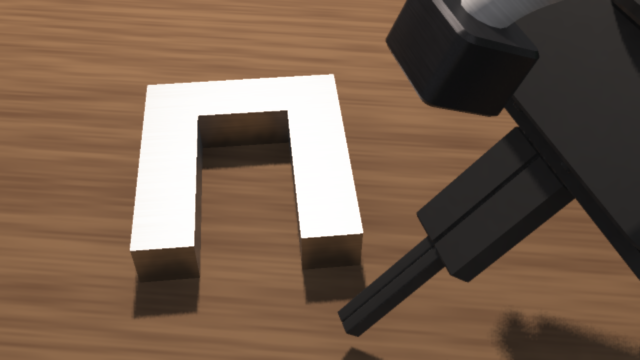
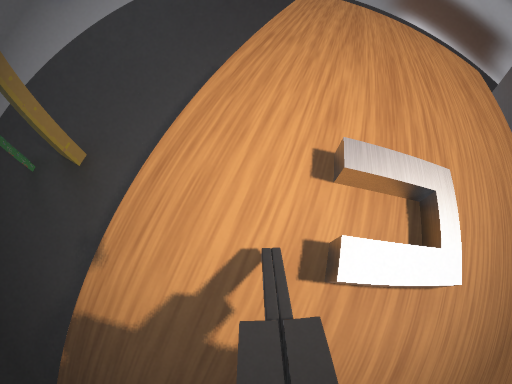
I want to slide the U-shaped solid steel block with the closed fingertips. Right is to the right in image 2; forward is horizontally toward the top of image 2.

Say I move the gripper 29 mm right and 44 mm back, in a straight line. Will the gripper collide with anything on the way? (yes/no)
no
